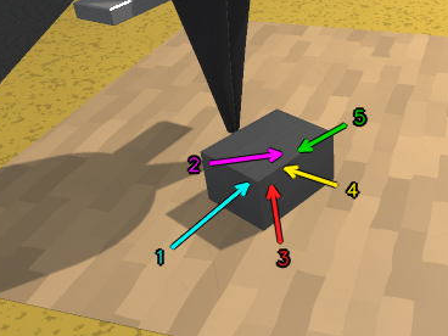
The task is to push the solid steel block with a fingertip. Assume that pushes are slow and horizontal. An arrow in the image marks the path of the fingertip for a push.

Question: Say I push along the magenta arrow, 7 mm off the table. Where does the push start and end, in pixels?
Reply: From [211, 163] to [280, 154]

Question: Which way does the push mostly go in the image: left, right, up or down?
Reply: right

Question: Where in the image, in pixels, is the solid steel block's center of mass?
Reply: [270, 165]

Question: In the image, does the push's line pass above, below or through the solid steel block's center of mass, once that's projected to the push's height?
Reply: Above it

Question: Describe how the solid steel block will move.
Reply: It slides, and turns clockwise by about 25° (seen from above).
